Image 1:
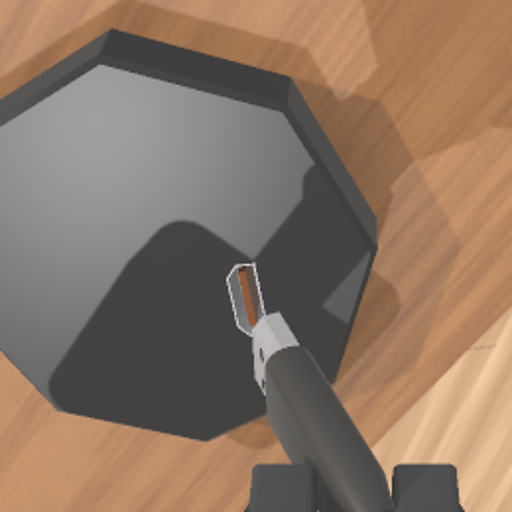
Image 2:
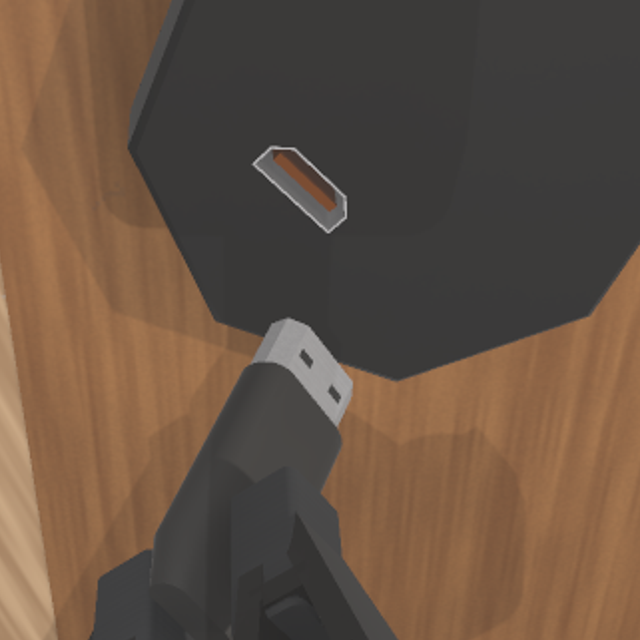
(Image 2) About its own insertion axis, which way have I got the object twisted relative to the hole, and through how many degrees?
Clockwise, through 7.2 degrees.
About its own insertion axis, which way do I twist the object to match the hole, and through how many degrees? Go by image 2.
Counterclockwise, through 7.2 degrees.
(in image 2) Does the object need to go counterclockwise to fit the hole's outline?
Yes
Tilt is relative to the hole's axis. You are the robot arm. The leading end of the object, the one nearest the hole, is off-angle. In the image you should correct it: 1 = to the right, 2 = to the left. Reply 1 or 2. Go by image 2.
2
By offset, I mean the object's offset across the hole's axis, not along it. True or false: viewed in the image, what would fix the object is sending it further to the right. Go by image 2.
True
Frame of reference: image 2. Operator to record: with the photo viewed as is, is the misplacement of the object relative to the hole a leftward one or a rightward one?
Leftward
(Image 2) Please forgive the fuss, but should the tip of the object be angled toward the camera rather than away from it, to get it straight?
No
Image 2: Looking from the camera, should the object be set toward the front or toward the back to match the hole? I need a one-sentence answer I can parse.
It should be set toward the front.
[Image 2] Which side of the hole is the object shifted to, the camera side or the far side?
The far side, 9.4 mm.
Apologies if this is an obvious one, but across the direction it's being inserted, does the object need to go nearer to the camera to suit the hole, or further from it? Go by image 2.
nearer
